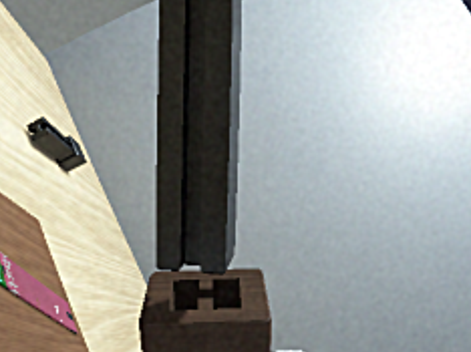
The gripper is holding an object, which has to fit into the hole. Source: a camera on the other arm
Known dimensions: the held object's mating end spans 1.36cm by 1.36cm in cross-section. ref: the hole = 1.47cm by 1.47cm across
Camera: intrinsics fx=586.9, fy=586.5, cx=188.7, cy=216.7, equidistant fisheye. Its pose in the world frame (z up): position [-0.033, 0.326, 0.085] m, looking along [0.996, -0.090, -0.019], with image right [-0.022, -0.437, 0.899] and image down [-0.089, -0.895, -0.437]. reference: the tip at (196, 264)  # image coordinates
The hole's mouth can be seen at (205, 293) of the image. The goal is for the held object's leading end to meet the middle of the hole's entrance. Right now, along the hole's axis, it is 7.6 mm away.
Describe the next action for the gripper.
Tilt the object's back end 4.3° left and 6.3° closer to the camera, pivoting on its tip. Turn it 9.5° counterclockwise, as seen from its back end. Shift the object 1.5 mm right and 1.9 mm farther from the camera. Then guide it straight in.
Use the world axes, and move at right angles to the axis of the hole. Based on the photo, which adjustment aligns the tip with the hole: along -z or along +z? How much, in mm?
+z, 1.6 mm
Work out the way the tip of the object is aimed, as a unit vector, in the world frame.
[0.12, -0.89, -0.45]
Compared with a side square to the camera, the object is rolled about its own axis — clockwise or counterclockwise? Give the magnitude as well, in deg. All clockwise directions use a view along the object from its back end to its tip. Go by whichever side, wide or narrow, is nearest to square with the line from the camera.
clockwise, 10.8°
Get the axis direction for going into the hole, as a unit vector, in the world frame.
[0.22, -0.90, -0.37]
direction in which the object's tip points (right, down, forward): [-0.02, 0.98, 0.21]
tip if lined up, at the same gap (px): (203, 260)
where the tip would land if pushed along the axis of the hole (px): (198, 297)
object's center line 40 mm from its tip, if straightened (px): (185, 62)
